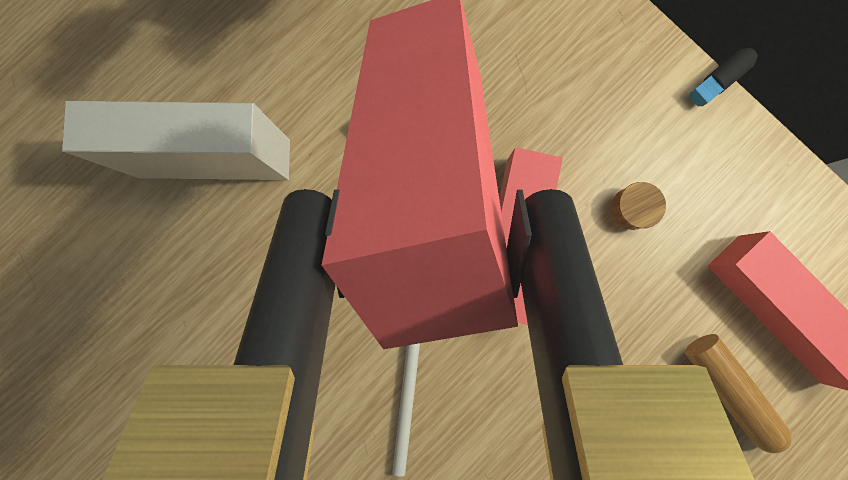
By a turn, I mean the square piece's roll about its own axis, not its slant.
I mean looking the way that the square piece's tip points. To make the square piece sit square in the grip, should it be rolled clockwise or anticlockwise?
Clockwise
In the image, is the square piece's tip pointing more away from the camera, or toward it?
Away
